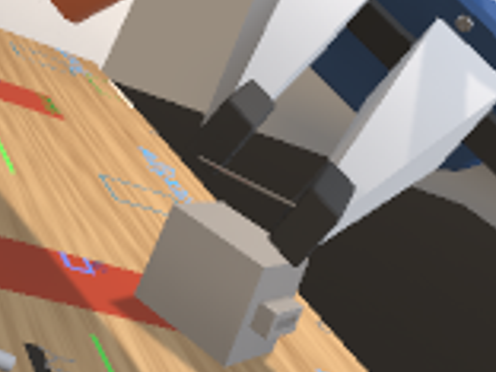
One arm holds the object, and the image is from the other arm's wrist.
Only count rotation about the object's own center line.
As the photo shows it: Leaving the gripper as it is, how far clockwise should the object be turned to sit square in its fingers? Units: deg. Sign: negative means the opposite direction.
19

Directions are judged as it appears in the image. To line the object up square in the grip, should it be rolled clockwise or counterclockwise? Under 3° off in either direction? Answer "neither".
Clockwise

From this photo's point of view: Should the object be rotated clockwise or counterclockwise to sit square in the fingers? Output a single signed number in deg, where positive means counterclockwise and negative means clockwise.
-19
